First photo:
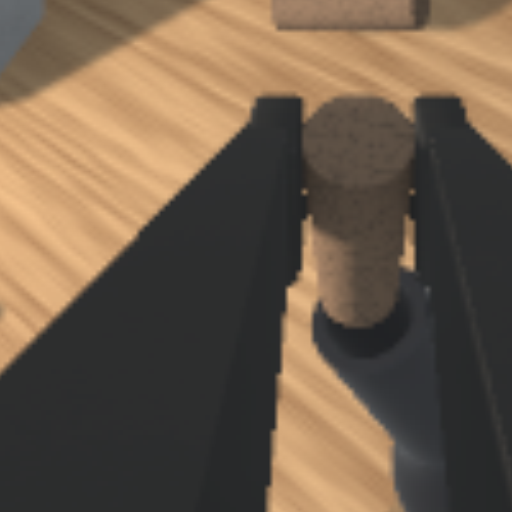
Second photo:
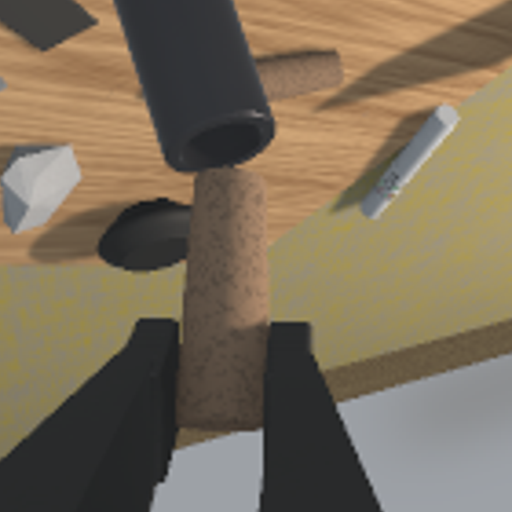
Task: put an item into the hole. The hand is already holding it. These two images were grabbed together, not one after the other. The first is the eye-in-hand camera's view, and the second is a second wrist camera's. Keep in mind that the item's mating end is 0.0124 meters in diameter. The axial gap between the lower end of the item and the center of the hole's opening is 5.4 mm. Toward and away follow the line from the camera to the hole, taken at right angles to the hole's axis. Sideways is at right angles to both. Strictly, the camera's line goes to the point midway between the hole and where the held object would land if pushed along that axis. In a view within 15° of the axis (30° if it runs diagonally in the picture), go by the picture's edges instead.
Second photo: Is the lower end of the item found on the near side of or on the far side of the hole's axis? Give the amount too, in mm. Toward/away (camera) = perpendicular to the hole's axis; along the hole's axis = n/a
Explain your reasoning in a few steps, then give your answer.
The second photo: leading end at [230, 181], hole at [221, 146]
The first photo: leading end at [358, 292], hole at [368, 315]
Let g be the gap along the axis, d the offset away from the second photo's camera, and s the offset to the right in the second photo
s ≈ -0.4 mm
In the second photo it looks 5.3 mm out along the axis: 0.9 g + 0.43 d = 5.3
In the first photo it looks 0.8 mm across the axis (right is positive): 0.49 d - 0.87 s = 0.8
Solving: g = 5.4 mm, d = 0.9 mm
Final answer: Far side, 0.9 mm
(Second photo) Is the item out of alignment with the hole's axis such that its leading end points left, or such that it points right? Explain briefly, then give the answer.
Leading end at [230, 181]
30 mm back along its center line: [223, 378]
If it were straight, that would be at [292, 367]
The difference has a component of 68.8 px left
At about 6.98 px/mm, that's 68.8 / 6.98 = 9.9 mm
Its tail end leans asin(9.9 / 30) = 19° that way, so its leading end points right
Final answer: Right
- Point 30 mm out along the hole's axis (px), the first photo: [290, 211]
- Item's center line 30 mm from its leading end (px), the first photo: [358, 172]
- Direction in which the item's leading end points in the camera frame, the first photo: [0.00, 0.59, 0.81]
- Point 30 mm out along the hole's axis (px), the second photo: [283, 330]
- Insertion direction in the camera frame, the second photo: [-0.32, -0.93, 0.20]
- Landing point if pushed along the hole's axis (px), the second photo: [219, 149]
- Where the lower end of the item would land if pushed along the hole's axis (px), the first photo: [371, 309]
